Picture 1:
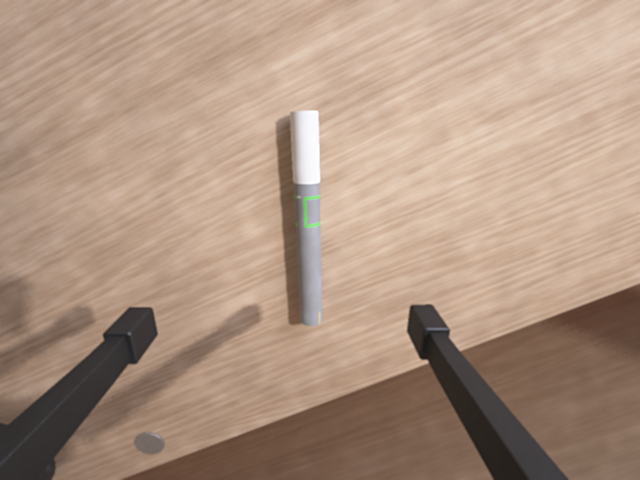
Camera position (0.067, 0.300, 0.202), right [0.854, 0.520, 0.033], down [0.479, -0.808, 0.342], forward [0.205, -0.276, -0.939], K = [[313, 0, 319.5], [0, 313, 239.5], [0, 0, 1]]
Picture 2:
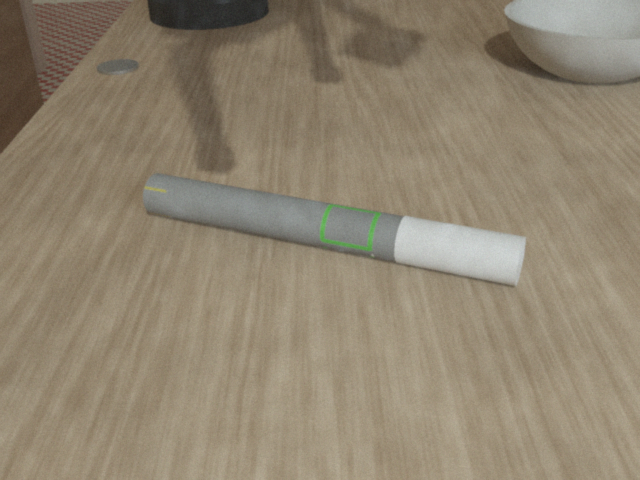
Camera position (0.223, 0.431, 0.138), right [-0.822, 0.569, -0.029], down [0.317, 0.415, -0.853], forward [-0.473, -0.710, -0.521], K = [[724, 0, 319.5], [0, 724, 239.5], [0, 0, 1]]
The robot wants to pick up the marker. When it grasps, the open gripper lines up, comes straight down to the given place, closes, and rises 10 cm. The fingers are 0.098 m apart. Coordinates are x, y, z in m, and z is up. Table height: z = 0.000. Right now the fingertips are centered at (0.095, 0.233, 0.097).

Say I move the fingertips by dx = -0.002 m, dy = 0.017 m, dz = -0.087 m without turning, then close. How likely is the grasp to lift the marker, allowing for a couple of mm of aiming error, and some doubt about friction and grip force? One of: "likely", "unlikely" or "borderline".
borderline

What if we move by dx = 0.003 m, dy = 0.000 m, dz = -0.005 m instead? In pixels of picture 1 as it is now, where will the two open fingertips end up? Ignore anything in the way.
(170, 317) and (410, 314)

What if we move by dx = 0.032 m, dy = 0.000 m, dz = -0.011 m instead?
(237, 337) and (456, 334)

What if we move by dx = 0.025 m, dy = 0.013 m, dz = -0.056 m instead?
(254, 264) and (428, 263)

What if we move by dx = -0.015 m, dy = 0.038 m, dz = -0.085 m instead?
(221, 180) and (384, 181)

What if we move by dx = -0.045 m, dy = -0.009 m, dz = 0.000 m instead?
(28, 286) and (298, 284)

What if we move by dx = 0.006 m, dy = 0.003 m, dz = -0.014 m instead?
(186, 302) and (413, 300)
